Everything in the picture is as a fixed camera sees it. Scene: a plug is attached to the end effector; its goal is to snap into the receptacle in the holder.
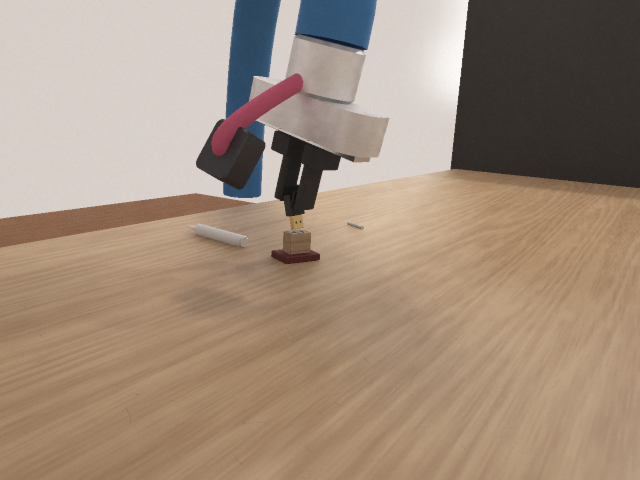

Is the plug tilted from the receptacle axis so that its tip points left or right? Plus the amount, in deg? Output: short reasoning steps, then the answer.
Tip at (297, 228)
30 mm back along its center line: (292, 194)
If it were straight, that would be at (299, 194)
The difference has a component of 6.6 px left
At about 1.15 px/mm, that's 6.6 / 1.15 = 5.7 mm
Its top leans asin(5.7 / 30) = 11° that way, so its tip points right
So: 11° right

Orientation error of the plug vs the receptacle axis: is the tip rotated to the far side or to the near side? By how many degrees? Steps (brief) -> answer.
If it were straight, the plug would be seen about 78° from end-on
It's seen about 86° from end-on
Its top leans 86 - 78 = 8° to the far side, so its tip points to the near side
So: 8° to the near side
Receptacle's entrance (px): (297, 232)
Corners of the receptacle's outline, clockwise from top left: (289, 232), (302, 231), (305, 232), (292, 233)
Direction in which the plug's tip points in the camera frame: [0.14, 0.99, 0.08]
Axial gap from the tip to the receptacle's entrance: 3.1 mm
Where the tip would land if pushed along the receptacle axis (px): (297, 232)
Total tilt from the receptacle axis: 14°
